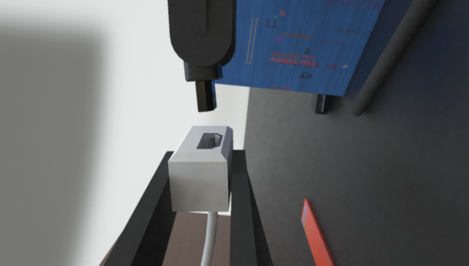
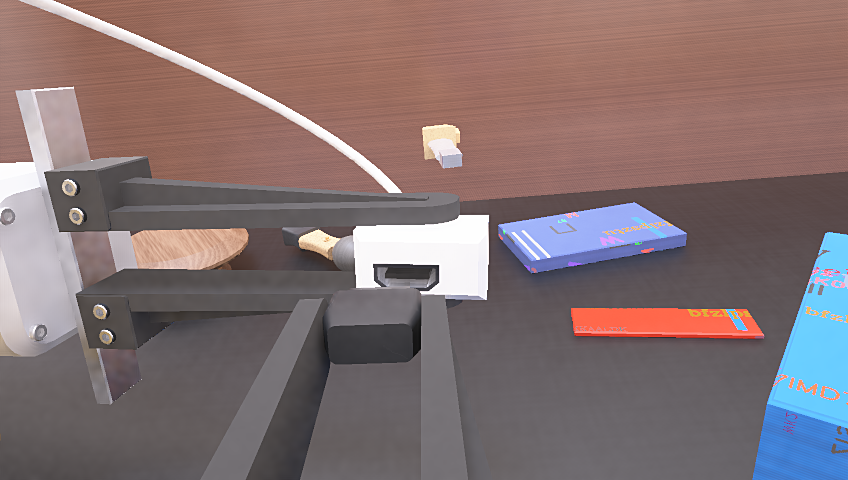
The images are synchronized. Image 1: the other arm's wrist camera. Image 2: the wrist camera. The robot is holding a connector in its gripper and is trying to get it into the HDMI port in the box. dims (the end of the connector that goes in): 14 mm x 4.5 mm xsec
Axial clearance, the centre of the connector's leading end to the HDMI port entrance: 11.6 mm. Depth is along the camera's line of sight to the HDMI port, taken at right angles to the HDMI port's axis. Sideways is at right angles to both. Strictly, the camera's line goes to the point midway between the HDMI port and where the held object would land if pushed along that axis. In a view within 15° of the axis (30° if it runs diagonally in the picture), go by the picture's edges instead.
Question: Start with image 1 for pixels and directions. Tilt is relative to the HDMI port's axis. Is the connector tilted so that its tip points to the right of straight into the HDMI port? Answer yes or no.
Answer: yes
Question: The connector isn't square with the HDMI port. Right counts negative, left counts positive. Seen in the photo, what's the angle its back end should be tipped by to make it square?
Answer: -2.9°
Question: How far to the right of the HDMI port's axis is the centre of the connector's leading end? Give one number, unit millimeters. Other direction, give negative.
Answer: -0.3
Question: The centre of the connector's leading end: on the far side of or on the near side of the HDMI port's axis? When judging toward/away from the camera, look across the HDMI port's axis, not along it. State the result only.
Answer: near side
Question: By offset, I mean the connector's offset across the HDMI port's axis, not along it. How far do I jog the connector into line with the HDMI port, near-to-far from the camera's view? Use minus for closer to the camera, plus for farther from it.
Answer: +4.3 mm
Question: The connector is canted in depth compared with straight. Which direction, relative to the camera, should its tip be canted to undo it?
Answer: Away from the camera
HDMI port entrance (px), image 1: (210, 140)
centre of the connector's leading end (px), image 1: (208, 109)
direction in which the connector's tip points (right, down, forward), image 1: [0.08, 0.98, 0.16]
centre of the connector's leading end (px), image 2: (380, 295)
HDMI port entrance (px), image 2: (406, 277)
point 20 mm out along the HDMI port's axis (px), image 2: (392, 310)
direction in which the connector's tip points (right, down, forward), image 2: [0.00, -0.23, 0.97]
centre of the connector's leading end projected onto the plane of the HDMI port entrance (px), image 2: (389, 278)
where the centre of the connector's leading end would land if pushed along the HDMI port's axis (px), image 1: (210, 144)
